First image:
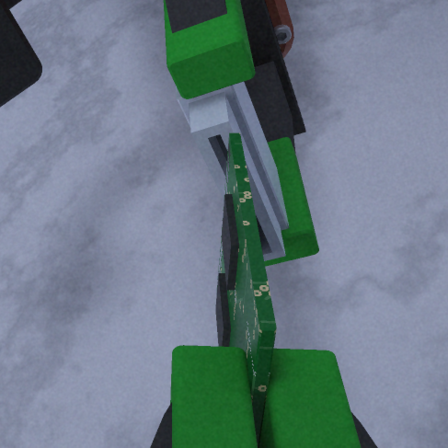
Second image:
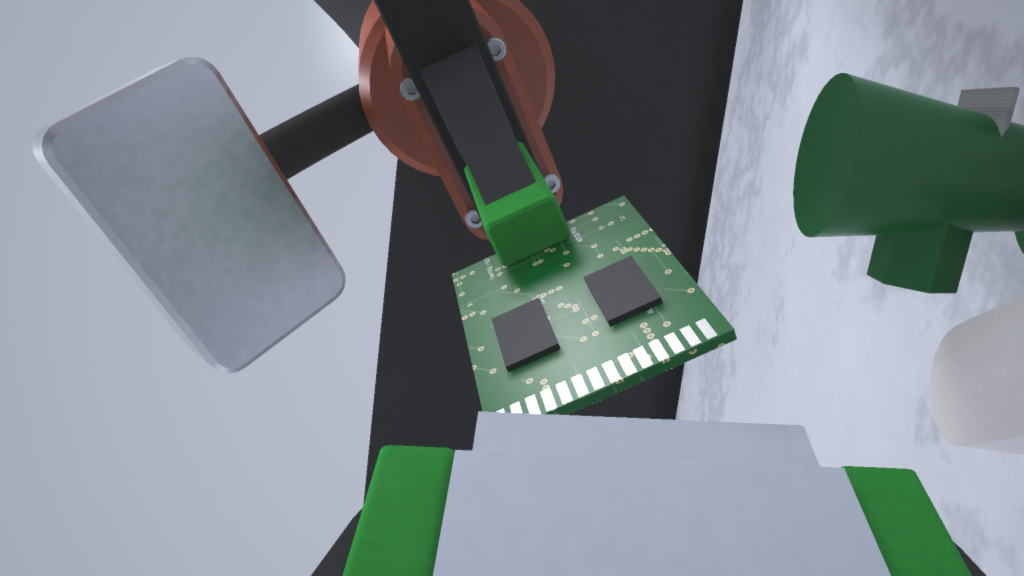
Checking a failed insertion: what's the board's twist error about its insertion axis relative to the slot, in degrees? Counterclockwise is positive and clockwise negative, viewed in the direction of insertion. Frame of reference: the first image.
-22°
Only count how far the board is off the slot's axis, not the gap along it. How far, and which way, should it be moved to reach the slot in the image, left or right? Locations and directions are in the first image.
2.9 mm right
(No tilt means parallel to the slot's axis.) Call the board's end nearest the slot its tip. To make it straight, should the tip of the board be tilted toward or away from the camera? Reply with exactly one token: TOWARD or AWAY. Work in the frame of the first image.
TOWARD
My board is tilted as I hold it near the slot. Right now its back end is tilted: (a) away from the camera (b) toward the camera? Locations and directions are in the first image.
b
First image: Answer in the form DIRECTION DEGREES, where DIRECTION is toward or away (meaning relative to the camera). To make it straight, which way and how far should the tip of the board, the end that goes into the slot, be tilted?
toward 14
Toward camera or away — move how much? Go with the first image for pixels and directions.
1.9 mm away from the camera.
